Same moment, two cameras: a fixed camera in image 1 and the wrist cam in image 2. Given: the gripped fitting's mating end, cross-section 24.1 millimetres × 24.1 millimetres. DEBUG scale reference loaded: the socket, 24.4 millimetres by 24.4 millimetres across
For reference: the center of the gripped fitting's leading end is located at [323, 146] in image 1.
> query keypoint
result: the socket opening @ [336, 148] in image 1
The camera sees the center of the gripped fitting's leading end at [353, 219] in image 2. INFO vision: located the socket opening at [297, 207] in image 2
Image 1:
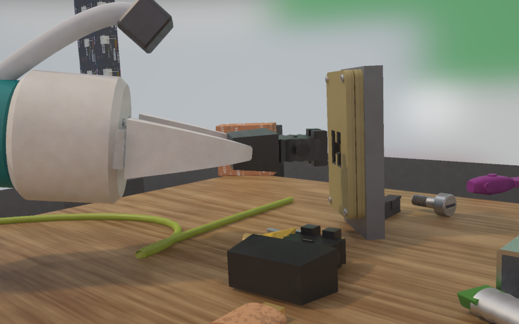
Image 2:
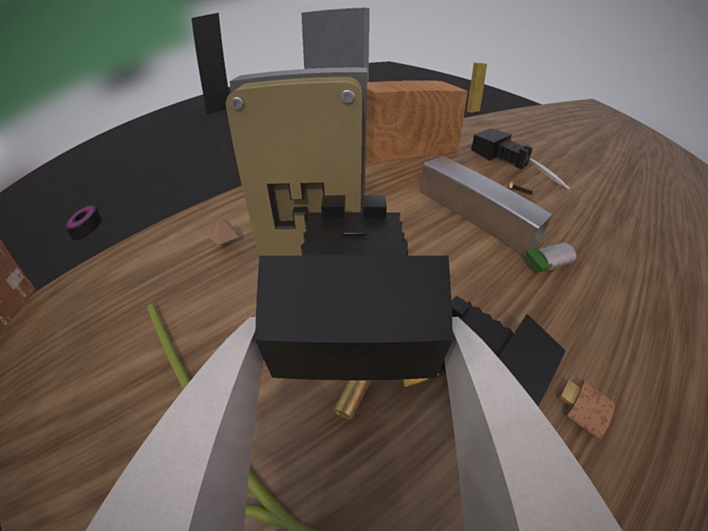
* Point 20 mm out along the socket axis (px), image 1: [310, 149]
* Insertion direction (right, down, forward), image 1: [0.99, -0.06, 0.11]
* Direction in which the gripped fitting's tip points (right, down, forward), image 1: [0.99, -0.04, 0.13]
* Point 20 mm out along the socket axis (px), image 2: [290, 233]
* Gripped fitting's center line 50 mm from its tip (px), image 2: [353, 316]
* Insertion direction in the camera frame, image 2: [0.02, -0.70, 0.71]
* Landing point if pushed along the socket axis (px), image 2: [354, 197]
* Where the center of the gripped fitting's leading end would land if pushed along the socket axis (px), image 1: [346, 145]

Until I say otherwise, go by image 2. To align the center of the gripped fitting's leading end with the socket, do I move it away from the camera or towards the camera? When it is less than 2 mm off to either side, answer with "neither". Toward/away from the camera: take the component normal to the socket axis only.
Away

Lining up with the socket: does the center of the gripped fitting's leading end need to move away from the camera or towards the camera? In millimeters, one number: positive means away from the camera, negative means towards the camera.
10

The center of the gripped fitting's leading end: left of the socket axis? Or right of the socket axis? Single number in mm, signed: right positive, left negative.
25

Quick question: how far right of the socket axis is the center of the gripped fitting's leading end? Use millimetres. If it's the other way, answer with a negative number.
25

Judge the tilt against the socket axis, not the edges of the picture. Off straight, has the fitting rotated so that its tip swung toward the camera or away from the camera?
Away from the camera
